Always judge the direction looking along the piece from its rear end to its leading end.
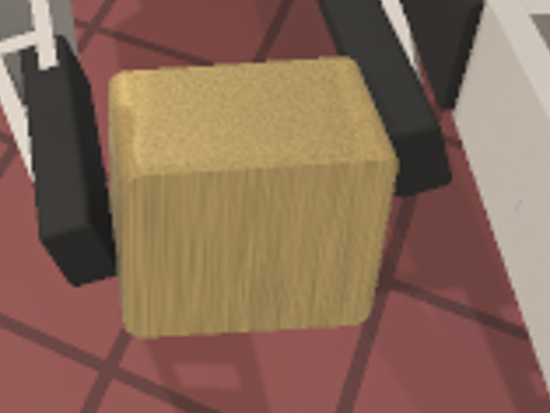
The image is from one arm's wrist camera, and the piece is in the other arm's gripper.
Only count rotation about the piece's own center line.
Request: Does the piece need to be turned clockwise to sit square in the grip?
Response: Yes
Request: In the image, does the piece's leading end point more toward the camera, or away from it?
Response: Toward
